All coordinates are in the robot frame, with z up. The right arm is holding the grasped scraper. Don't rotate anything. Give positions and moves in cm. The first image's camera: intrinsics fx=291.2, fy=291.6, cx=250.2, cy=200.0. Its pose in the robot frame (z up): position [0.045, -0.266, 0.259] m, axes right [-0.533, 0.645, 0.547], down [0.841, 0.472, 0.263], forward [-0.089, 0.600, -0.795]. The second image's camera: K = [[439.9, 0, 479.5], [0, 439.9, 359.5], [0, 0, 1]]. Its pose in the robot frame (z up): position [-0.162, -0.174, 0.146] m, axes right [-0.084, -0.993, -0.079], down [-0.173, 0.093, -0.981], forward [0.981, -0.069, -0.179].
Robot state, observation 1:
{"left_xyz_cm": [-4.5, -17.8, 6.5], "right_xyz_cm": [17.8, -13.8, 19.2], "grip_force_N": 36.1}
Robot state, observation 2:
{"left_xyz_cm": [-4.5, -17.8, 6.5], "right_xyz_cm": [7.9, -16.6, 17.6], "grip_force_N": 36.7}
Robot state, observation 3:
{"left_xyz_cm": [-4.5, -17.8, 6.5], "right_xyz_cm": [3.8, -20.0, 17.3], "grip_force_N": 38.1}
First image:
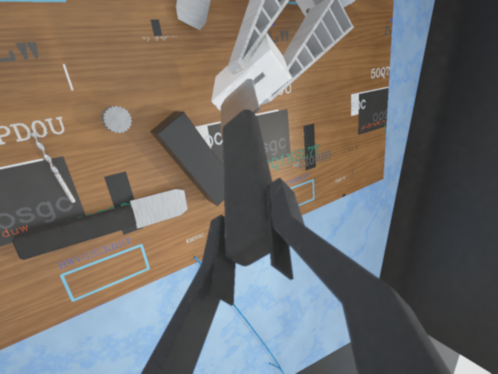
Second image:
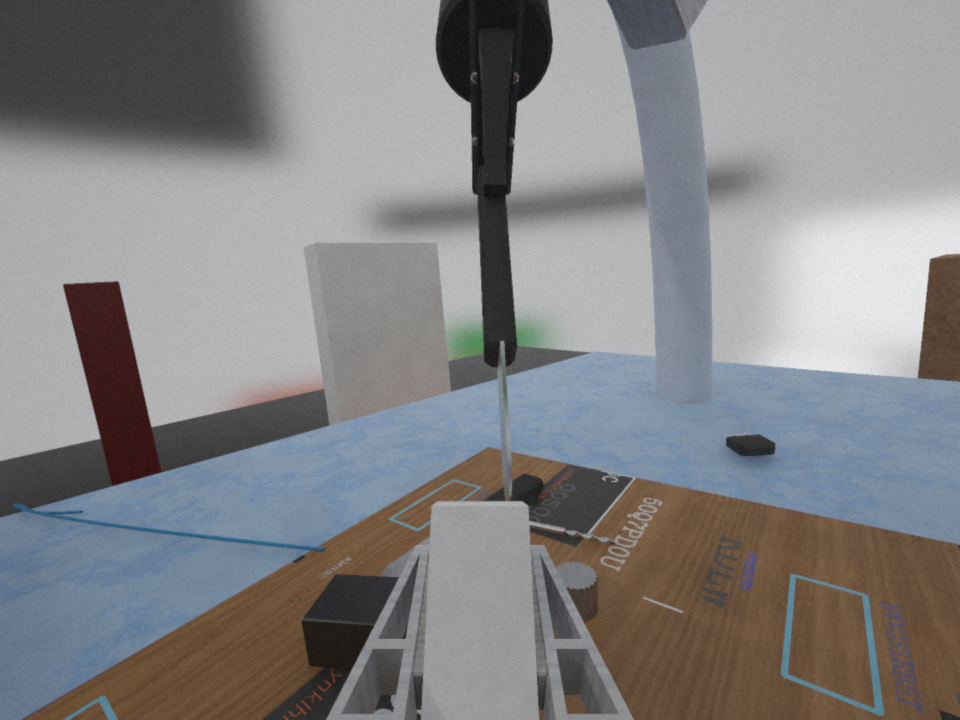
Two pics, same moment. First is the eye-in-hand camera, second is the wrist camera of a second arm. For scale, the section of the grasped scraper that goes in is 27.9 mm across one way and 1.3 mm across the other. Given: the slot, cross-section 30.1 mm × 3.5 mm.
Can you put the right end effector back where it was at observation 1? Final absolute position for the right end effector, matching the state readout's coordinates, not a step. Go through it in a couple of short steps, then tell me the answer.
Now at [3.8, -20.0, 17.3]
Move by [14.0, 6.2, 1.9]
x: 3.8 + 14.0 = 17.8
y: -20.0 + 6.2 = -13.8
z: 17.3 + 1.9 = 19.2
Answer: [17.8, -13.8, 19.2]
